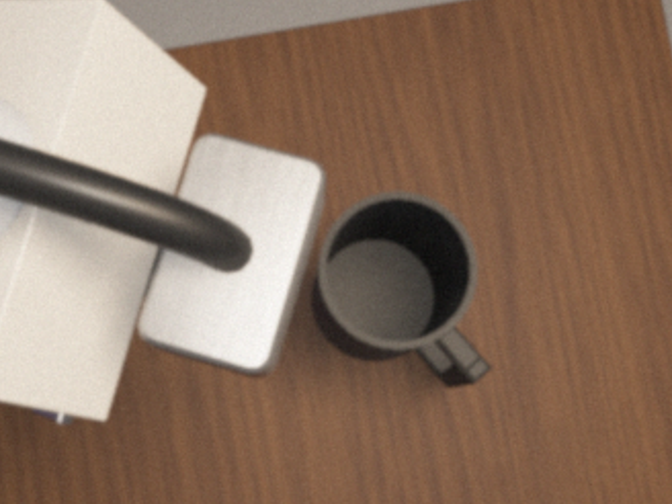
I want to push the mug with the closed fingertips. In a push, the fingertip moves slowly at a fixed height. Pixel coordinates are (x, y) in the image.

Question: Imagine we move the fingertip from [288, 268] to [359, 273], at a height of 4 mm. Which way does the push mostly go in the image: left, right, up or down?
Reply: right

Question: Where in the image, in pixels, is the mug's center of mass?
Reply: [391, 296]

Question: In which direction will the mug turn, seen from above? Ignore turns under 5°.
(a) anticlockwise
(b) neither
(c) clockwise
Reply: c
